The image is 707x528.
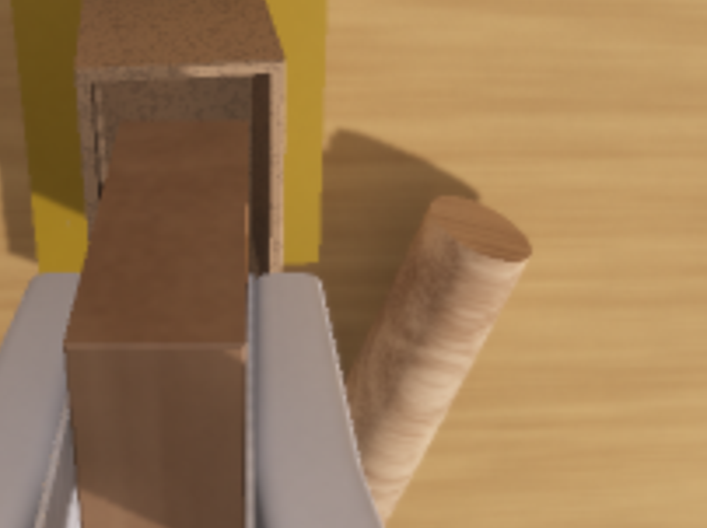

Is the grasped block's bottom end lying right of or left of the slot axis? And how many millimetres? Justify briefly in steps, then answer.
Leading end at (188, 229), slot at (186, 211)
Gap along the axis ≈ 2.7 mm
Pushed straight in, it lands at (186, 217)
Its miss has a component of 0.1 px right
Scale that way ≈ 7.27 px/mm
Offset = 0.1 / 7.27 = 0.0 mm
Answer: 0.0 mm
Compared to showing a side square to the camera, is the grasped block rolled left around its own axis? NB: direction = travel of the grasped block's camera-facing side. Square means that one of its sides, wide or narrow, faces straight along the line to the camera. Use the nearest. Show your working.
Across its leading end, its midline runs from (130, 229) to (245, 229)
Square to the camera, that would run from (130, 224) to (244, 234)
So it's rolled about 6° left
Answer: yes
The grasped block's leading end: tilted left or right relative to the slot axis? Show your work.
Leading end at (188, 229)
30 mm back along its center line: (171, 391)
If it were straight, that would be at (203, 392)
The difference has a component of 32.7 px left
At about 9.36 px/mm, that's 32.7 / 9.36 = 3.5 mm
Its back end leans asin(3.5 / 30) = 7° that way, so its leading end points right
Answer: right
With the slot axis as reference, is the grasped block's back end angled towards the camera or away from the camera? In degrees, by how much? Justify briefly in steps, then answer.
If it were straight, the grasped block would be seen about 35° from end-on
It's seen about 35° from end-on
Its back end leans 35 - 35 = 0°
Answer: 0 deg
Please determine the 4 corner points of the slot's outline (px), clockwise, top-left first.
(90, 82), (271, 73), (269, 323), (108, 336)
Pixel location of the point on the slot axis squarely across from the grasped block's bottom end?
(187, 222)
